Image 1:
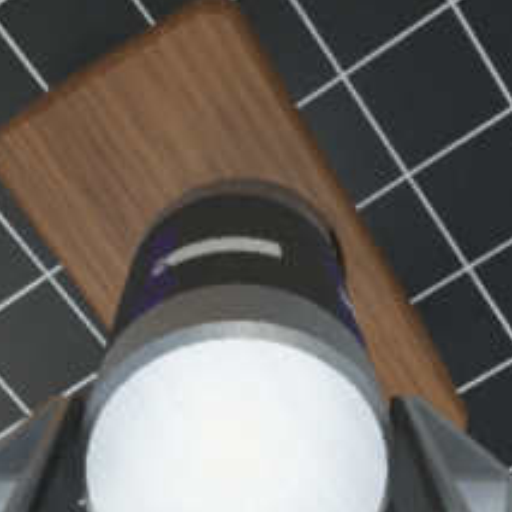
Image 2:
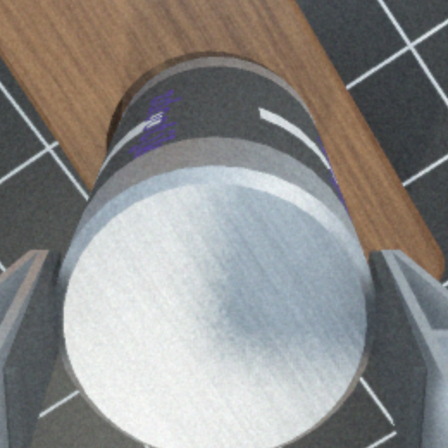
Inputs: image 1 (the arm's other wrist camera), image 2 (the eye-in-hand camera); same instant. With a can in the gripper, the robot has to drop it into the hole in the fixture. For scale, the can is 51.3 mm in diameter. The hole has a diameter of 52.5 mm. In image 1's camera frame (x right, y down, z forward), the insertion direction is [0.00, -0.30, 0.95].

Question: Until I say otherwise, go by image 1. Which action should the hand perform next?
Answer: Move the can 1.7 mm to the right. Then push it straight in.
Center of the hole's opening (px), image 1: [241, 277]
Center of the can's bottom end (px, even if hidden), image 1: [234, 277]
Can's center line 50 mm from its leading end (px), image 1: [235, 382]
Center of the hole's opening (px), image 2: [210, 153]
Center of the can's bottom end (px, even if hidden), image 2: [216, 154]
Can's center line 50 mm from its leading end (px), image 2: [215, 245]
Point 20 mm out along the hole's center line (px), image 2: [209, 182]
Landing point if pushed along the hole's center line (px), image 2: [216, 154]
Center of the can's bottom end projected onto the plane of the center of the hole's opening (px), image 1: [234, 277]

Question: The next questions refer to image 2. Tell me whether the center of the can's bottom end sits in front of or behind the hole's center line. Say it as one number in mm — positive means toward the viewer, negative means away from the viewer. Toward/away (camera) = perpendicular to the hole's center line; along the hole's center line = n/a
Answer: -0.2
